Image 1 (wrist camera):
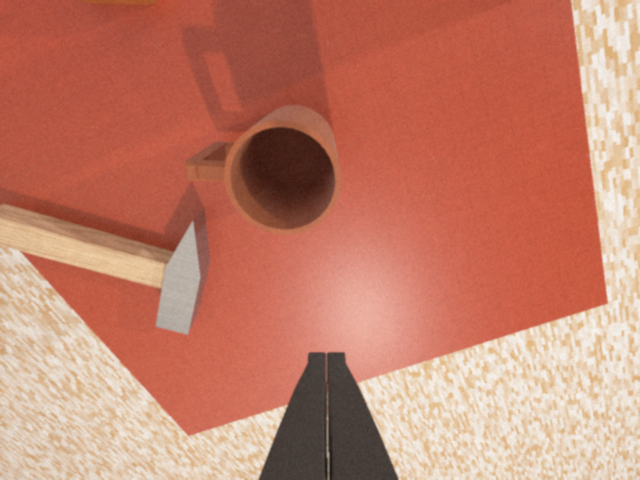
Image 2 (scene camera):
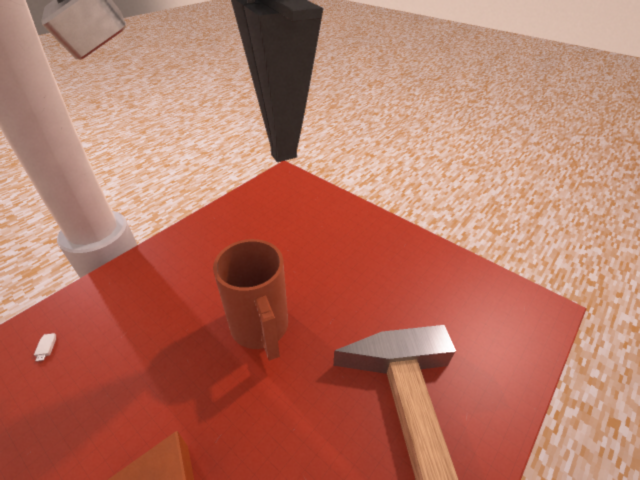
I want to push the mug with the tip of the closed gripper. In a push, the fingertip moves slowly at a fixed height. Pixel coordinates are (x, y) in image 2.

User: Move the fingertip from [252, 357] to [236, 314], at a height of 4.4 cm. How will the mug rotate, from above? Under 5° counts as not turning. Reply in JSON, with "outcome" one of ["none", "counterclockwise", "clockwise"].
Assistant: {"outcome": "clockwise"}
